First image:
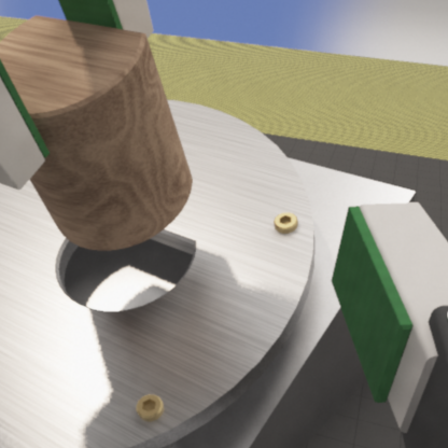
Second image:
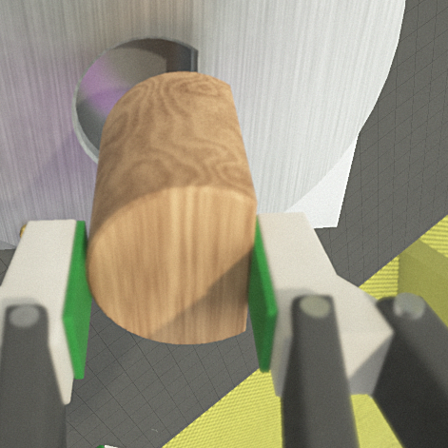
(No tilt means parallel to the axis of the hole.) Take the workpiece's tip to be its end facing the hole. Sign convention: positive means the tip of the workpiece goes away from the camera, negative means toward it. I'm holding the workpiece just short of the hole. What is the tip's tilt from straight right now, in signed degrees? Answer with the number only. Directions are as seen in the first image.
3
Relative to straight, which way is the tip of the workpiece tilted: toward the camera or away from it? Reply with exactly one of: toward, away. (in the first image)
away
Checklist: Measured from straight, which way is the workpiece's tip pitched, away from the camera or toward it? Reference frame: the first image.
The tip is pitched 3° away from the camera.
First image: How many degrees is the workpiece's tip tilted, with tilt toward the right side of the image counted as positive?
3°
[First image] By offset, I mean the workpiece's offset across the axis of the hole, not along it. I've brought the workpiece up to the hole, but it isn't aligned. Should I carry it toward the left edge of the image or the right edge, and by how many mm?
The left edge, 5.2 mm
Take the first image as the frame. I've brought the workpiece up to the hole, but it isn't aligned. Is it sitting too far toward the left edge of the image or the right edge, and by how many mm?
The right edge, 5.2 mm
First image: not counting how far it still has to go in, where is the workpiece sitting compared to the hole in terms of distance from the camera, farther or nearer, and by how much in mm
farther, 3.9 mm
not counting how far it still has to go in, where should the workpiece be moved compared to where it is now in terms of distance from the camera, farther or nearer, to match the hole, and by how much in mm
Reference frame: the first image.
nearer, 3.9 mm
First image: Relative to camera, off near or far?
Far
